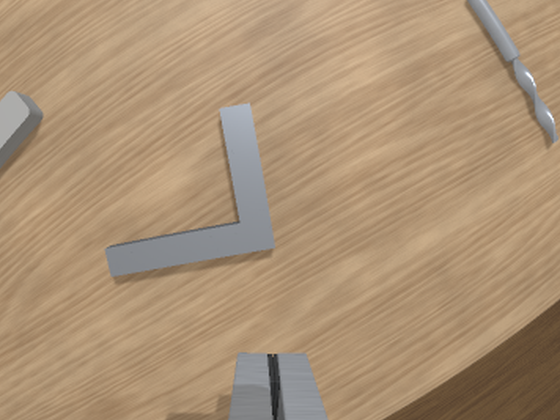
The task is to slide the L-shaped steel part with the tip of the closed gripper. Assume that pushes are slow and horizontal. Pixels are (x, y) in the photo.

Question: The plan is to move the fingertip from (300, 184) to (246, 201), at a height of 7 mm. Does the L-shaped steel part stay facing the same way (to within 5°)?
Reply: Yes.
